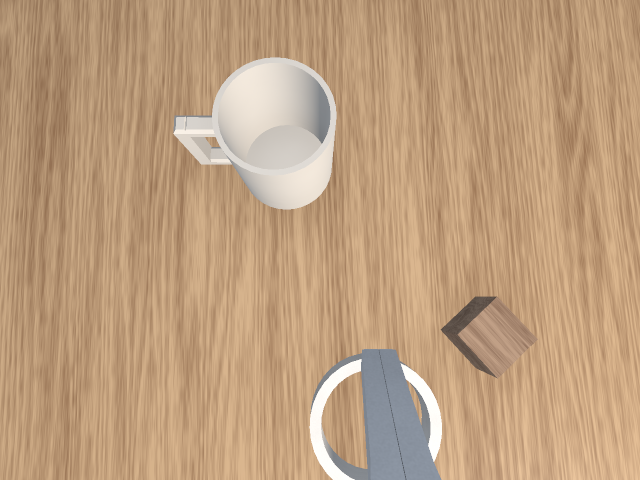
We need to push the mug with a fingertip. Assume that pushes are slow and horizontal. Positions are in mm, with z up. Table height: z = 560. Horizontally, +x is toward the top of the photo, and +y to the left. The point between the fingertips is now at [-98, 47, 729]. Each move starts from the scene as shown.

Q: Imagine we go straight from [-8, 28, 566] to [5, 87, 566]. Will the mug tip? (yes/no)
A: no

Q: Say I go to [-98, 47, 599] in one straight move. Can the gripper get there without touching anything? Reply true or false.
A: true

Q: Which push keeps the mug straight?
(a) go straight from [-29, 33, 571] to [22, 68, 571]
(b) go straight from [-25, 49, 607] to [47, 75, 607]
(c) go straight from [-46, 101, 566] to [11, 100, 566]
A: (c)
